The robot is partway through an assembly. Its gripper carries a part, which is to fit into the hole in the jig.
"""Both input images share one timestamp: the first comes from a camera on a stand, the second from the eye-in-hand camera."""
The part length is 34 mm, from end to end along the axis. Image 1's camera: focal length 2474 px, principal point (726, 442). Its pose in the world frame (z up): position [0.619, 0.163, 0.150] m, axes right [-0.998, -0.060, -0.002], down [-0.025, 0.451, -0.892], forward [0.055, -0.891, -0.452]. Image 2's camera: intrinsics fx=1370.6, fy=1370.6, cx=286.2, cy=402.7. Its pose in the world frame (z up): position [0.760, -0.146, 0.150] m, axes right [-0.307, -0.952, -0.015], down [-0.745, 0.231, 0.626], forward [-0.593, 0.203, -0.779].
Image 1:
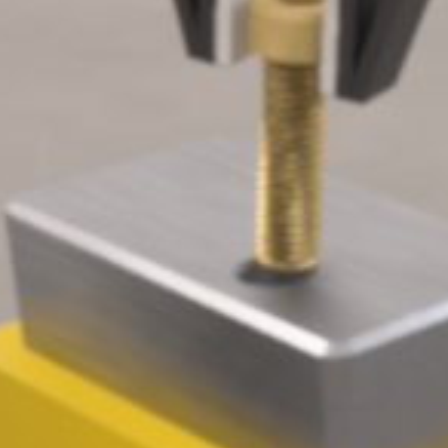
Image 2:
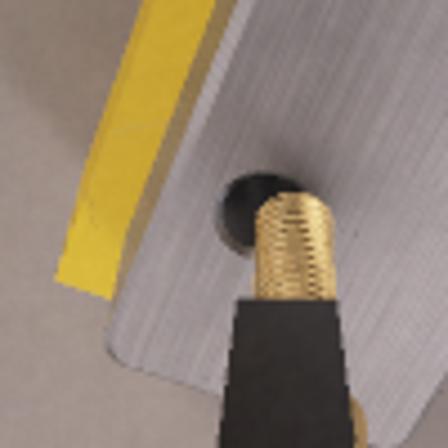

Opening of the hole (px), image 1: (275, 270)
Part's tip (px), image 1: (287, 257)
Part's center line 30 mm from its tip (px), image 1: (296, 32)
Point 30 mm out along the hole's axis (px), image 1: (253, 39)
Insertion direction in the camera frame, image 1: [0.00, 0.89, 0.45]
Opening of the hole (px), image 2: (265, 217)
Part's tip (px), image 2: (294, 221)
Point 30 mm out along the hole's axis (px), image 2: (255, 402)
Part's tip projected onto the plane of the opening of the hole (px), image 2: (294, 218)
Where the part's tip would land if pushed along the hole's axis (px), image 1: (287, 261)
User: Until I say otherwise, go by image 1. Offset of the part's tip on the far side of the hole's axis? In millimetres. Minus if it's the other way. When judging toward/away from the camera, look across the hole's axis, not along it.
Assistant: 2.4
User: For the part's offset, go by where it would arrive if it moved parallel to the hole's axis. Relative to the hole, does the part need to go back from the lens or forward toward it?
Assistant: Forward toward the lens, 2.4 mm.
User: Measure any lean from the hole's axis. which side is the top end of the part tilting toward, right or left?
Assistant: right
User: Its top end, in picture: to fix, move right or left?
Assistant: left
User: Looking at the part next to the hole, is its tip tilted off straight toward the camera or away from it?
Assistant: Its tip is tilted off away from the camera.
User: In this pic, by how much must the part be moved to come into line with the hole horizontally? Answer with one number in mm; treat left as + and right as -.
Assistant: +1.7 mm
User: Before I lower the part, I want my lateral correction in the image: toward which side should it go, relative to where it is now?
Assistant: The left.
